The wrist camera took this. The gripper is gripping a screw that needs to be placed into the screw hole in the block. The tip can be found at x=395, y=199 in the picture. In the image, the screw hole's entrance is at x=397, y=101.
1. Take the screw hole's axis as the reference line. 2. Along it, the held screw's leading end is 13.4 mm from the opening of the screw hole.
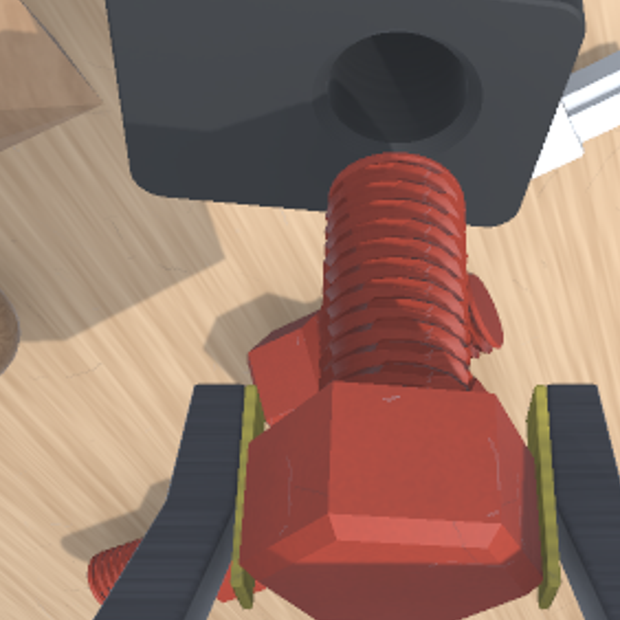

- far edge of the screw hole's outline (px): x=397, y=153
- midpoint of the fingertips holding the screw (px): x=395, y=402
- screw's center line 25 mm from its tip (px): x=395, y=345
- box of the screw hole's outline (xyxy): [326, 42, 468, 153]
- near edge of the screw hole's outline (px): x=397, y=42
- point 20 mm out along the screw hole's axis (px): x=397, y=210
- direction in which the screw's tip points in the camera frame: [0.00, -0.89, 0.45]
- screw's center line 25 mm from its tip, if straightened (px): x=395, y=347
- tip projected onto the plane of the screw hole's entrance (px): x=395, y=129
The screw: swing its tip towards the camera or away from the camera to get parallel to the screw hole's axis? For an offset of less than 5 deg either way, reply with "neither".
neither
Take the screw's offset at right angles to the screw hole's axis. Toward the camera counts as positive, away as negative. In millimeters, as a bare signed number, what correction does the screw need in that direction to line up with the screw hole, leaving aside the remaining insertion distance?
5.4
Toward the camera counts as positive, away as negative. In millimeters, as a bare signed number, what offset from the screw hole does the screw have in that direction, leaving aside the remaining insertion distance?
-5.4
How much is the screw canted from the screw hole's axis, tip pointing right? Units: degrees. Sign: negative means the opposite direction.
0
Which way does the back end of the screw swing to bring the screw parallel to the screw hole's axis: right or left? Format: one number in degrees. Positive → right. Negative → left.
0
